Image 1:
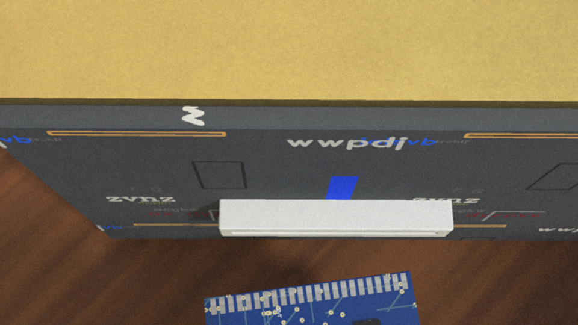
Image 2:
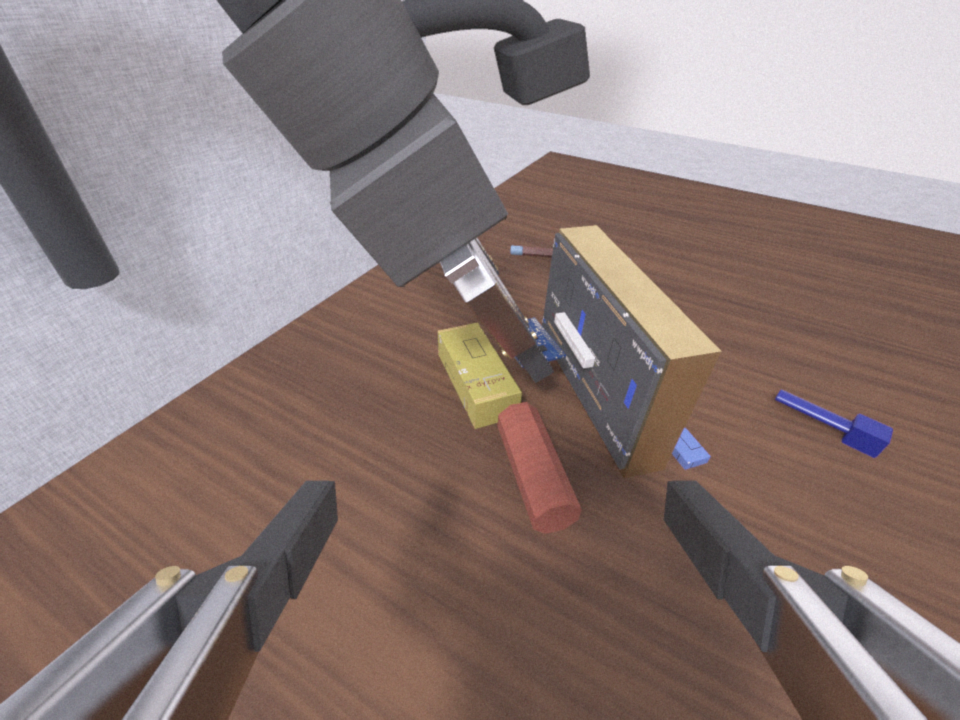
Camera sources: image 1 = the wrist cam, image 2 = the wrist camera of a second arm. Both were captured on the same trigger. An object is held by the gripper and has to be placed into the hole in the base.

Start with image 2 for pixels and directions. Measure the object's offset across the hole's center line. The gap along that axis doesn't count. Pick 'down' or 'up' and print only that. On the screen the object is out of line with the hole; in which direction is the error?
up

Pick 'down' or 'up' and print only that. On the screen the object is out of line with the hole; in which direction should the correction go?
down

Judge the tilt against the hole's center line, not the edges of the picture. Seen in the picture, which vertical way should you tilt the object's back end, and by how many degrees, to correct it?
Up, 5°

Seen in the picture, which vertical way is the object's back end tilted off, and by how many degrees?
Down, 5°

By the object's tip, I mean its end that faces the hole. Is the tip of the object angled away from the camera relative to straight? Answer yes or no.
yes

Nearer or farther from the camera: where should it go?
nearer
